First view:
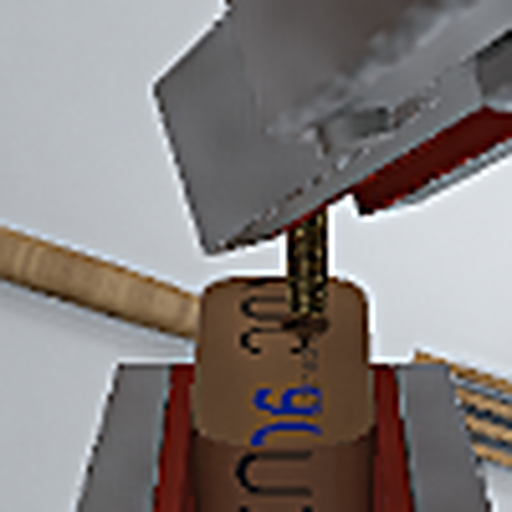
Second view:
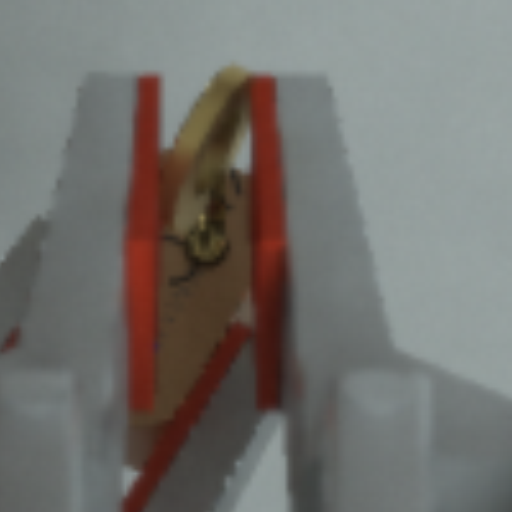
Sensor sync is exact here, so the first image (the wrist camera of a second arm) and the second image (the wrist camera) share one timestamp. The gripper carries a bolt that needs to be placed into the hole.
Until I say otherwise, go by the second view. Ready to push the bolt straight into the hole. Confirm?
Yes. It's lined up and straight, so slide it straight in.
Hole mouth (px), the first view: (304, 324)
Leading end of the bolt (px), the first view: (306, 308)
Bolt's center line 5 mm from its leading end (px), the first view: (307, 262)
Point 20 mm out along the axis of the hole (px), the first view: (306, 136)
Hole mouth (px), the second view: (205, 247)
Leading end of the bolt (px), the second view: (206, 242)
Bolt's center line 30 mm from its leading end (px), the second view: (206, 109)
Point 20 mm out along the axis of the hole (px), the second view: (206, 165)
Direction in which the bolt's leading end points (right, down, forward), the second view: [-0.01, 0.44, 0.90]
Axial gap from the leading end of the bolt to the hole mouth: 1.9 mm
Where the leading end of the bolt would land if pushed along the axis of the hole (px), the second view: (206, 249)
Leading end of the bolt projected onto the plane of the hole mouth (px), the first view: (306, 324)
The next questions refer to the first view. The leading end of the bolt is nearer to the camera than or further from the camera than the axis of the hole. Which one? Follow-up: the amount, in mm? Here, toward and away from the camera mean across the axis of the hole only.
Nearer, 0.1 mm
